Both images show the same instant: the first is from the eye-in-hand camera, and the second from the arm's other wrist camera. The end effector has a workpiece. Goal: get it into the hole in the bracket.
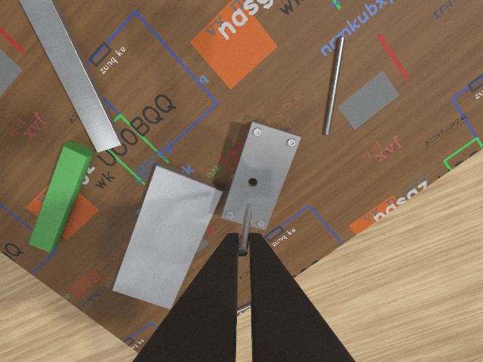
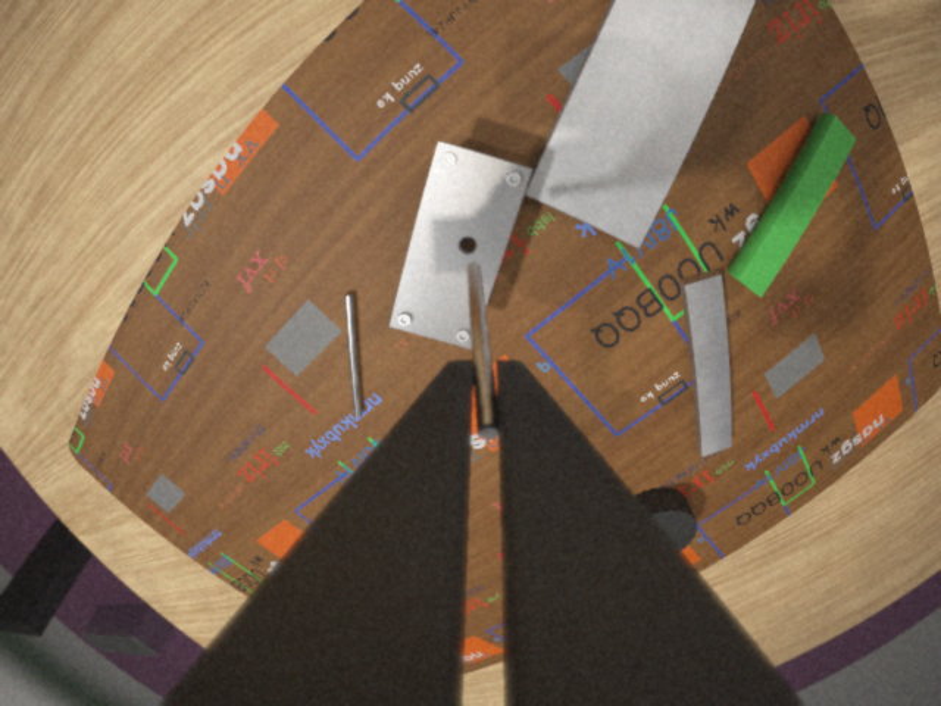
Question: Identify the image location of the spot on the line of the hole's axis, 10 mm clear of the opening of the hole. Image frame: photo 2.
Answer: (466, 252)
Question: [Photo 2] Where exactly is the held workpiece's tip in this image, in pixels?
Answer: (473, 267)
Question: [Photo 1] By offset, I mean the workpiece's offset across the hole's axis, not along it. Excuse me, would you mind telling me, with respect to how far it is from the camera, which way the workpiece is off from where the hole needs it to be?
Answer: Too far from the camera
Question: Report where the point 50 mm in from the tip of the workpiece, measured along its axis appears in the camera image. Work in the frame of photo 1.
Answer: (244, 237)
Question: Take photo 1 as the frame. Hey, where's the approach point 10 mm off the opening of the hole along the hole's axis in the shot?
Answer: (253, 188)
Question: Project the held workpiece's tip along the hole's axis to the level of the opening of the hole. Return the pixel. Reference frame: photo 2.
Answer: (475, 240)
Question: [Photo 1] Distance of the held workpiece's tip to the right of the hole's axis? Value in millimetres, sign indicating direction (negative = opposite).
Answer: -3.0
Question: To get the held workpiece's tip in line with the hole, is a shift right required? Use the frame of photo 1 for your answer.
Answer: Yes
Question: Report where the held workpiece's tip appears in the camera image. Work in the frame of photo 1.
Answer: (249, 206)
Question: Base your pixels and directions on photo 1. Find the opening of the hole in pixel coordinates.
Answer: (252, 182)
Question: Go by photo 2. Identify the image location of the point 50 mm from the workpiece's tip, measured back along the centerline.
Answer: (483, 374)
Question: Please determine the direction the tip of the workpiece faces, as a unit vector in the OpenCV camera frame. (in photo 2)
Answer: [-0.04, -0.59, 0.81]
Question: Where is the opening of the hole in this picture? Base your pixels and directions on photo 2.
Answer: (467, 245)
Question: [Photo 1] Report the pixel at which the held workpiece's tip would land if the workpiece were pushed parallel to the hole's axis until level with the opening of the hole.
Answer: (248, 185)
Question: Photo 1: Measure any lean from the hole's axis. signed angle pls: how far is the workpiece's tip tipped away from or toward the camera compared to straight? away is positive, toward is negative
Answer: +10°
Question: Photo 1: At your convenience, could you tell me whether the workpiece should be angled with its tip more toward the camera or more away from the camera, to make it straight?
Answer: Toward
